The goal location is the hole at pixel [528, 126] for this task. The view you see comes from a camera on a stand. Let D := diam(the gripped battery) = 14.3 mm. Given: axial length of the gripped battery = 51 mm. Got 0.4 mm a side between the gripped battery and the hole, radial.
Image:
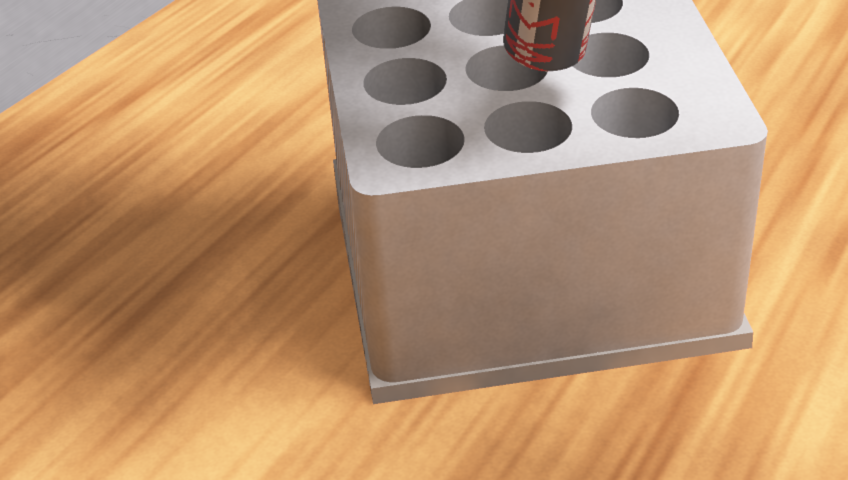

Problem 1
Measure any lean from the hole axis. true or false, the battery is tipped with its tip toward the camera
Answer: false
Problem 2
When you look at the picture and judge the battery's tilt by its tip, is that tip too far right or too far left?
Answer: The tip is too far left.
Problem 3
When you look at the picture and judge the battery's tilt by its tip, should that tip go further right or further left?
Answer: The tip should go further right.
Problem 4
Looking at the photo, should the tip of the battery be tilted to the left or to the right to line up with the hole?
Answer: To the right.
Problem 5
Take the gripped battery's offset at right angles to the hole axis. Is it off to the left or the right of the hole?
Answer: right
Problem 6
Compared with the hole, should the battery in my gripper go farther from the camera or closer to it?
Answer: It should go closer to the camera.
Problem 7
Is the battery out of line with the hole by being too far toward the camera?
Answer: No
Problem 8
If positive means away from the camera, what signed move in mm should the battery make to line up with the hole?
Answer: -8 mm
